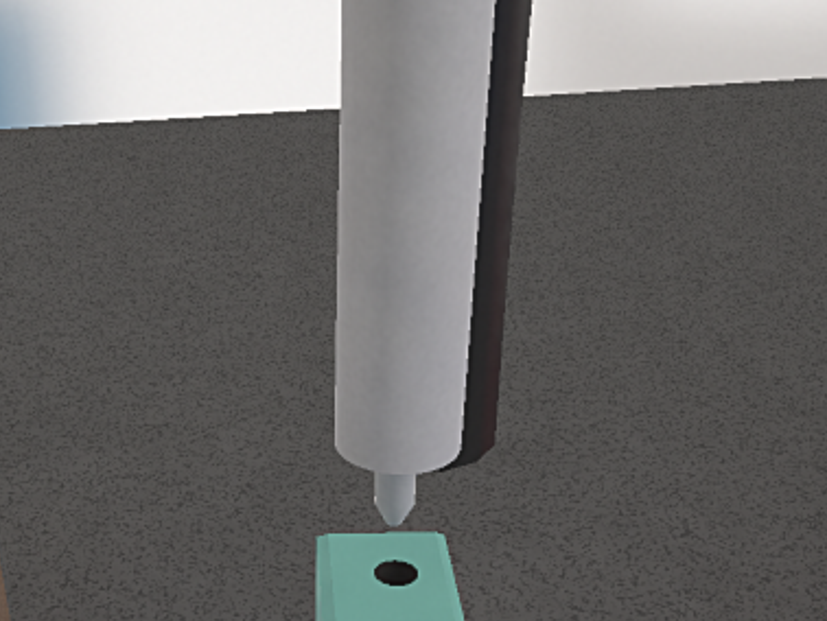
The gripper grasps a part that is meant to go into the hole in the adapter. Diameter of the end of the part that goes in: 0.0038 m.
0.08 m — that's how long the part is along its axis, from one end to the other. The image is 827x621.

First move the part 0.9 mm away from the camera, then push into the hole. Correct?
Not yet. That move goes the wrong way. Move the part 0.9 mm toward the camera. Then push it straight in.
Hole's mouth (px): [396, 573]
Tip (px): [393, 521]
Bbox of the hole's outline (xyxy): [373, 560, 418, 586]
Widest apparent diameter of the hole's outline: 45 px
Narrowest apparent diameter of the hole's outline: 26 px
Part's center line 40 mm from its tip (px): [413, 99]
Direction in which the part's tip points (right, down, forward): [0.00, 0.87, 0.50]
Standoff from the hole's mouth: 5.4 mm
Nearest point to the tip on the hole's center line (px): [398, 527]
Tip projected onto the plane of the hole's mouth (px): [391, 567]
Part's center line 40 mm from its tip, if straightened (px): [413, 99]
